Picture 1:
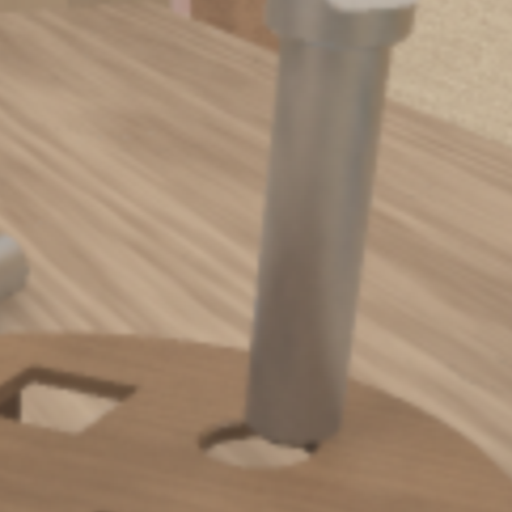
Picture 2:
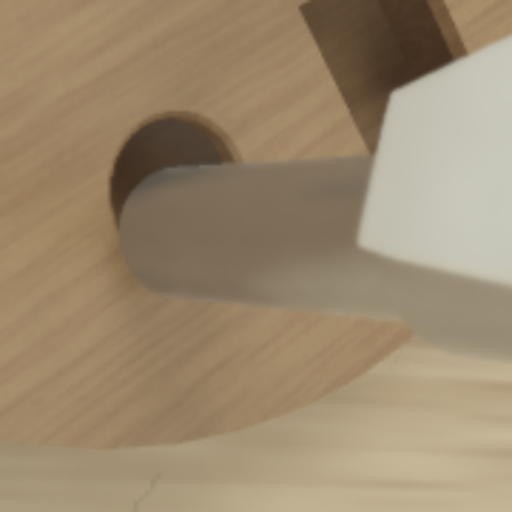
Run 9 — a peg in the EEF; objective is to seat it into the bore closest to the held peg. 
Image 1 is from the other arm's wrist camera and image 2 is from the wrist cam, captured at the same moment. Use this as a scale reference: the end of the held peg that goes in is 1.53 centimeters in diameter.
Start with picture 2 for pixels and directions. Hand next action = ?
Swing the peg's rear end 6° further from the camera, pivoting on its tip. Move the peg 5.0 mm toward the top of the picture and 1.8 mm further from the camera. Then guide it straight in.
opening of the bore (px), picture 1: [257, 441]
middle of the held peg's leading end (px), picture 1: [291, 429]
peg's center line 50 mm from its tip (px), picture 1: [327, 115]
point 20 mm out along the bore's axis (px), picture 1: [262, 320]
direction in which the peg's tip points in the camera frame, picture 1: [-0.03, 0.84, 0.54]
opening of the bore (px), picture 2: [180, 190]
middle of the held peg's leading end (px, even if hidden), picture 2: [174, 232]
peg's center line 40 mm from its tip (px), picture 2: [345, 235]
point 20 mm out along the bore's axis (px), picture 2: [273, 188]
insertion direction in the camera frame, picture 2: [-0.65, 0.00, 0.76]
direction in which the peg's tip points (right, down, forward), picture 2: [-0.57, 0.00, 0.82]
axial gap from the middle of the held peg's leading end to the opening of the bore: 1.7 mm
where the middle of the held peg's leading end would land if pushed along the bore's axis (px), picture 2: [167, 232]
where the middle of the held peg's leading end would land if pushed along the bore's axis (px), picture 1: [290, 439]
